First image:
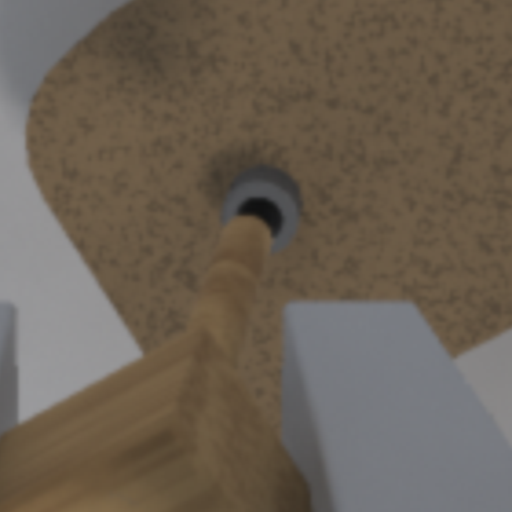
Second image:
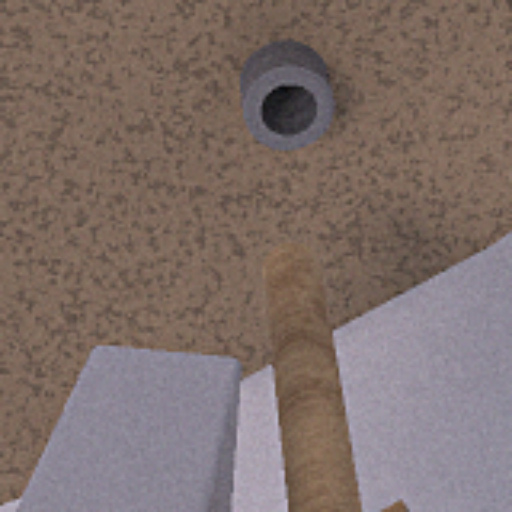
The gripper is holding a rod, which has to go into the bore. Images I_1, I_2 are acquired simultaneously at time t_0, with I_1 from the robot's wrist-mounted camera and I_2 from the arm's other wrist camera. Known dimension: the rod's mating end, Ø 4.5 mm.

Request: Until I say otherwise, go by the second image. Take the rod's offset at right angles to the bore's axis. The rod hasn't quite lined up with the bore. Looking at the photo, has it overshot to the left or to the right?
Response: It has overshot to the left.
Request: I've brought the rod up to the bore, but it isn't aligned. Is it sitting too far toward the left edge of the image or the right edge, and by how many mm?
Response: The left edge, 2 mm
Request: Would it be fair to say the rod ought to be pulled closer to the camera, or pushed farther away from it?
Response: pulled
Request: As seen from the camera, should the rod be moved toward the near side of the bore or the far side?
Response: near
